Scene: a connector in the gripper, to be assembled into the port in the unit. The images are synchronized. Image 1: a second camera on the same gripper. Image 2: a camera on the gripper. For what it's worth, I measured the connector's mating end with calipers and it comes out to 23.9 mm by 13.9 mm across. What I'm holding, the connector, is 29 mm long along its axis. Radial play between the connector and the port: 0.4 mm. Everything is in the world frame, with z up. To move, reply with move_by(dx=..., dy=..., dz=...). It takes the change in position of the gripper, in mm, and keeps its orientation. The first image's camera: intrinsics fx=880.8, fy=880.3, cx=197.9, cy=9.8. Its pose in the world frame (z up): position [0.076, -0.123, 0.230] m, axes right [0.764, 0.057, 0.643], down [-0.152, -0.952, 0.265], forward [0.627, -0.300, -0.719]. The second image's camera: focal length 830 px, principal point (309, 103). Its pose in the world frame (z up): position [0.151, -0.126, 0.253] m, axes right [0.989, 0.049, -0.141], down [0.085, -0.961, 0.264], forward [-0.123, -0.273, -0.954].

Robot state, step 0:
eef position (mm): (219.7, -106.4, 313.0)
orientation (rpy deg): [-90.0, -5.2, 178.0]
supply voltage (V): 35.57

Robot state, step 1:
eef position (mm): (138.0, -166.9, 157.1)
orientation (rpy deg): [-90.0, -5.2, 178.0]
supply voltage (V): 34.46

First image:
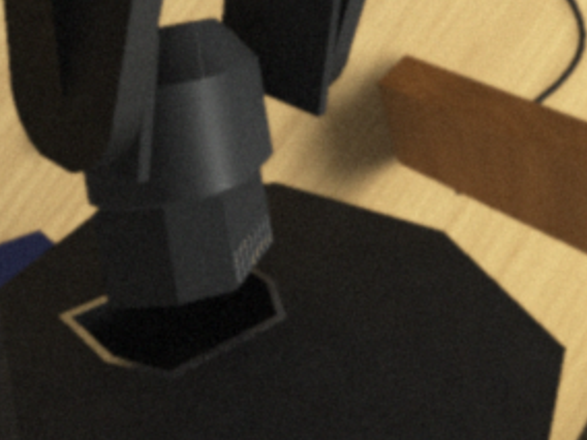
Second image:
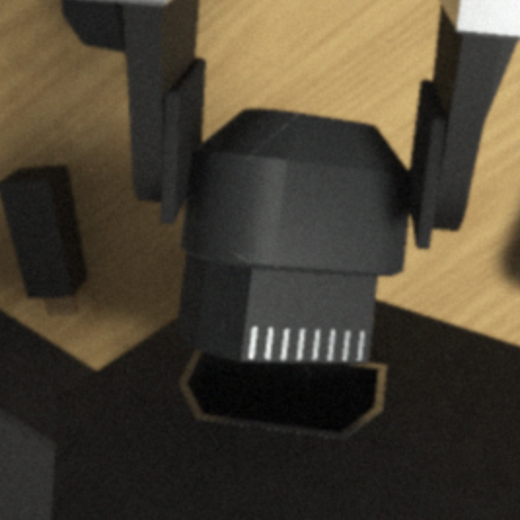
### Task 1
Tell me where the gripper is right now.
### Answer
(138.0, -166.9, 157.1)

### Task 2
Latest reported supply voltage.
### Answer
34.46 V

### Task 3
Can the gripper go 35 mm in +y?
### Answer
move_by(dx=0.0, dy=35.0, dz=0.0)
